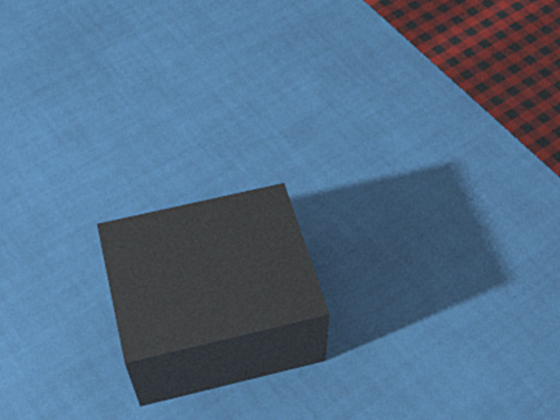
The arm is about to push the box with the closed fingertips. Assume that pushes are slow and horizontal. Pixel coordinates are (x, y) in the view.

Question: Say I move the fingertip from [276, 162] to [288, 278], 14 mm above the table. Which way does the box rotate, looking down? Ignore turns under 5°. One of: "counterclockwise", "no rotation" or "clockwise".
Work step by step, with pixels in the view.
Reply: In the view, it goes mostly down.
The center of mass is at [212, 293]. Projected to the push's height, it's at [214, 304].
The push's line passes right of the center of mass.
Pushing down, right of the center of mass, turns it clockwise.
Answer: clockwise
